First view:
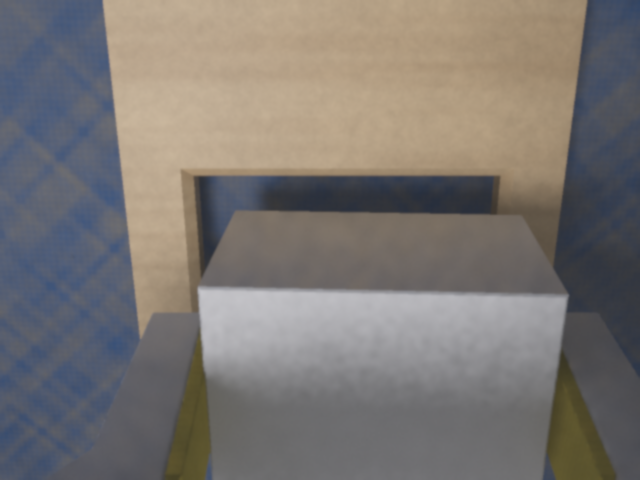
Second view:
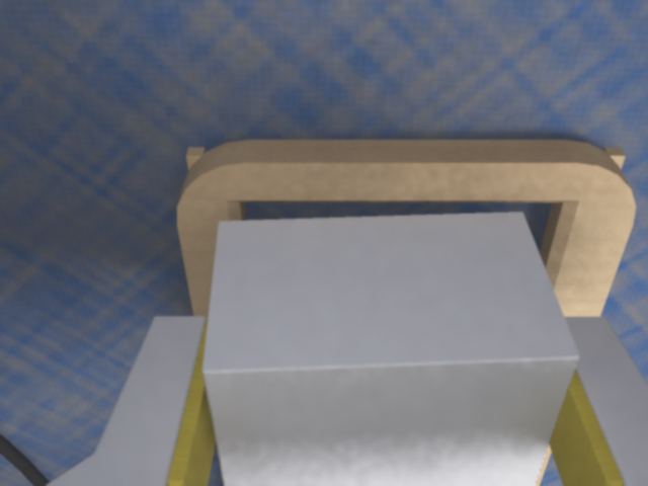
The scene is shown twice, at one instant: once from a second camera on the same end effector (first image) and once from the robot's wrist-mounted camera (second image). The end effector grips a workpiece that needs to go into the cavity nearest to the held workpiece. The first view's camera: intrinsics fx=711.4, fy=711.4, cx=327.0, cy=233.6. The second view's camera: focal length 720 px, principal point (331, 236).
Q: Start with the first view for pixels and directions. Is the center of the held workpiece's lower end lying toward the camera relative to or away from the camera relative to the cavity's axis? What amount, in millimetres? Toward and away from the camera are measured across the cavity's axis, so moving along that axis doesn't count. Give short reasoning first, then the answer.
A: The first view: leading end at (374, 299), cavity at (346, 278)
The second view: leading end at (368, 289), cavity at (395, 291)
Let g be the gap along the axis, d the offset away from the first view's camera, and s the offset to the right in the first view
s ≈ 5.3 mm
In the first view it looks 4.4 mm out along the axis: 0.43 g + 0.9 d - 0.04 s = 4.4
In the second view it looks -0.9 mm out along the axis: 0.71 g - 0.7 d - 0.01 s = -0.9
Solving: g = 2.6 mm, d = 3.9 mm
So: 3.9 mm away
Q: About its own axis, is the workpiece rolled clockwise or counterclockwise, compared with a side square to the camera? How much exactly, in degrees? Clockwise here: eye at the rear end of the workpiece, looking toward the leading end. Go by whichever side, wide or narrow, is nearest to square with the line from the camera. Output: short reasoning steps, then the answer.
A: Across its leading end, its midline runs from (240, 296) to (511, 302)
Square to the camera, that would run from (240, 302) to (512, 296)
So it's rolled about 3° clockwise
So: 3 degrees clockwise
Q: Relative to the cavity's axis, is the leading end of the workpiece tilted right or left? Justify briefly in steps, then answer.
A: Leading end at (374, 299)
30 mm back along its center line: (377, 384)
If it were straight, that would be at (386, 384)
The difference has a component of 9.1 px left
At about 6.23 px/mm, that's 9.1 / 6.23 = 1.5 mm
Its rear end leans asin(1.5 / 30) = 3° that way, so its leading end points right
So: Right
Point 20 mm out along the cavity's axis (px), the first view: (348, 327)
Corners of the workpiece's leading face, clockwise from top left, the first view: (235, 209), (521, 214), (503, 381), (244, 374)
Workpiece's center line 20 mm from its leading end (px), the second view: (378, 370)
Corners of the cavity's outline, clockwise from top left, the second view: (238, 209), (566, 209), (524, 358), (254, 358)
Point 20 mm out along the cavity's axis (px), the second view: (403, 370)
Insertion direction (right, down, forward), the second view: [0.00, -0.66, 0.75]
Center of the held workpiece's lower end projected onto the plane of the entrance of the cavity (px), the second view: (367, 279)
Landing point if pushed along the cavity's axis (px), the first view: (374, 293)
